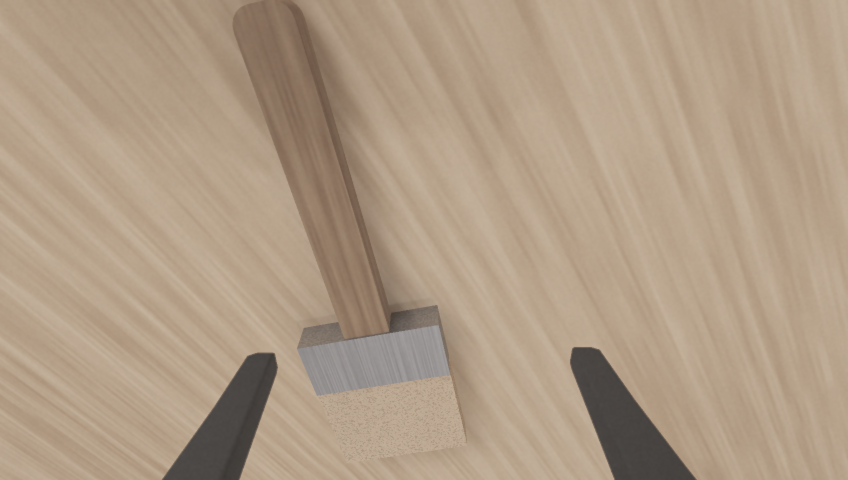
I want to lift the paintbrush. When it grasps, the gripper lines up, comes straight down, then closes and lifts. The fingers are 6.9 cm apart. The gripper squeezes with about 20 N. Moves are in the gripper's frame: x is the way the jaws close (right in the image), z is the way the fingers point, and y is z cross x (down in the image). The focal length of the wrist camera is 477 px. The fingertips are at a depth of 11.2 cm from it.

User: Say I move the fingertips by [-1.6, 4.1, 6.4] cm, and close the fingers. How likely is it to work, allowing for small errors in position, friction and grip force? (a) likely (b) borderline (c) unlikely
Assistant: a
